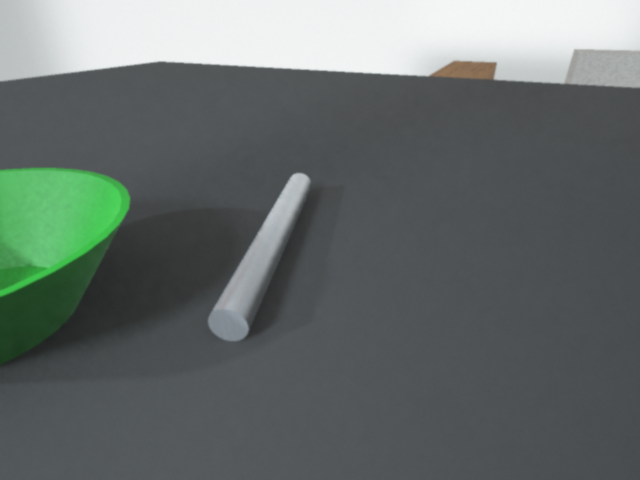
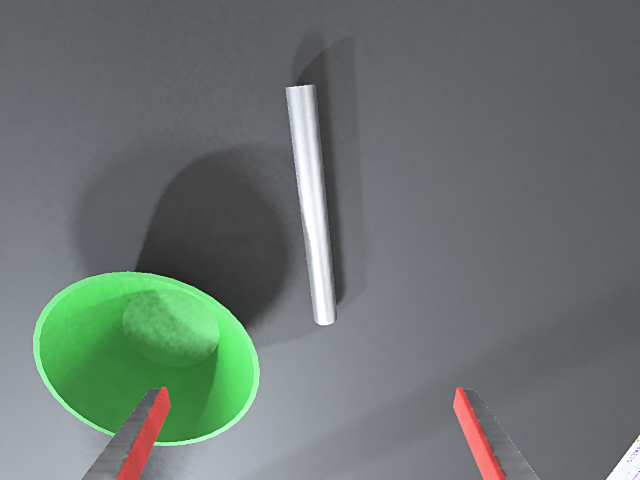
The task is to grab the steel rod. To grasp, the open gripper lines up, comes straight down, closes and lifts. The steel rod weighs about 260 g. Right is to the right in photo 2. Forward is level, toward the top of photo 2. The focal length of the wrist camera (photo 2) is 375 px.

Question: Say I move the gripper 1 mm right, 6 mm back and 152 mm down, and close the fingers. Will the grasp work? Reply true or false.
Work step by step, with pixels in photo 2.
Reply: Open fingertips: (256, 216) and (373, 217)
Their height above the table: 6 mm
Way in: clear.
The fingers overlap it by 10 mm from their tips.
Width at the pads: 16 mm
Once gripped, the pads press on it about 5° from head-on.
Weight: about 260 g
Center of mass: (314, 216), 1 mm horizontally from the middle of where it's gripped
The pads can hold that.
Answer: true
